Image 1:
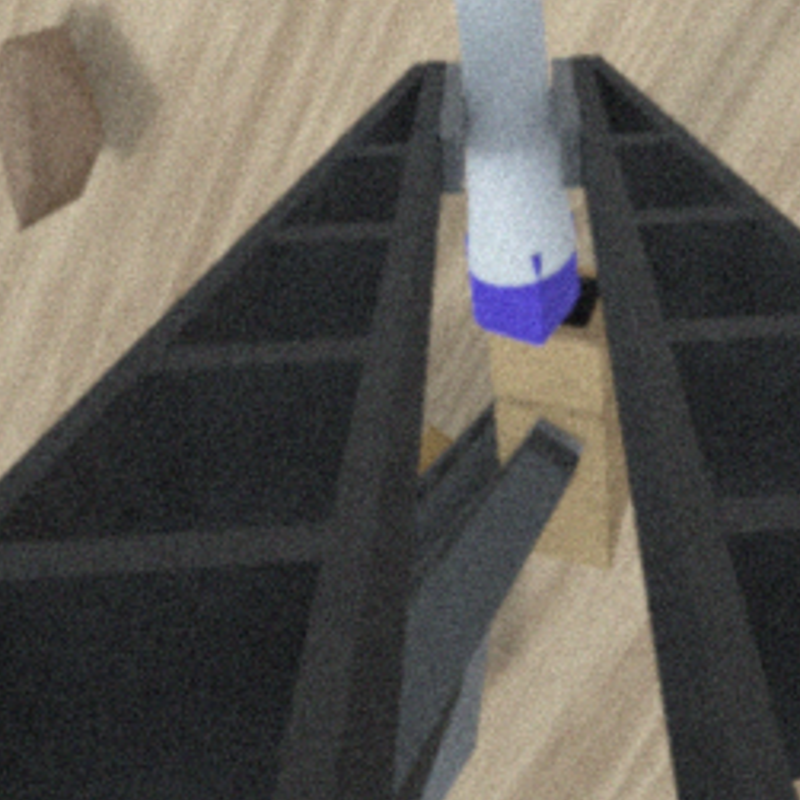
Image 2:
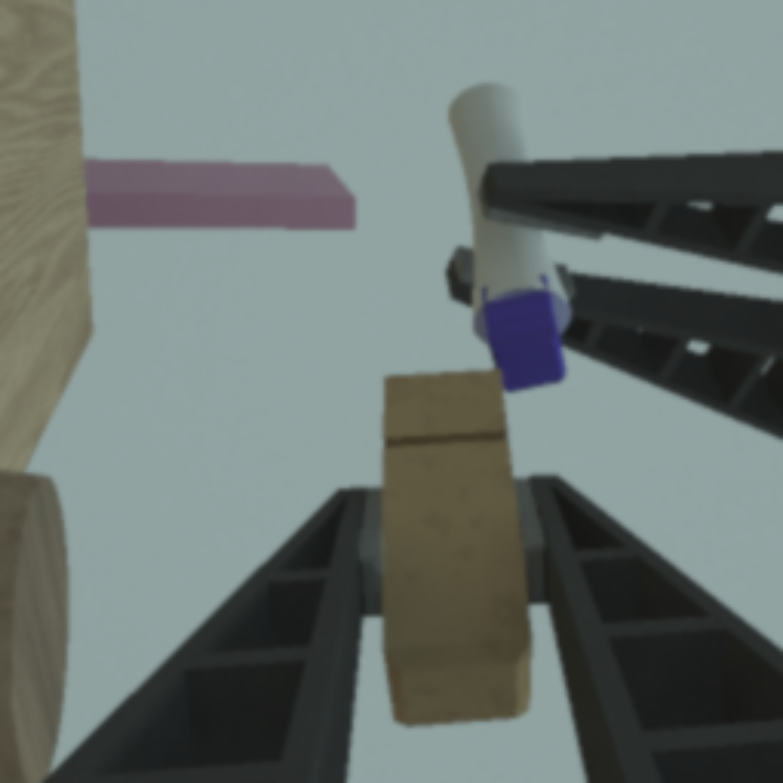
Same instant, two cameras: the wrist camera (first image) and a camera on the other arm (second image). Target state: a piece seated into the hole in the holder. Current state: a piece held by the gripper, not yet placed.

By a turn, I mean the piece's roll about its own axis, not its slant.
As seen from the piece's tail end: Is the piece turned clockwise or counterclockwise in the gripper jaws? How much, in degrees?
31° clockwise
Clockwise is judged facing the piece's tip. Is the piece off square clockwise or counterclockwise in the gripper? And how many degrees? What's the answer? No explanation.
31° counterclockwise
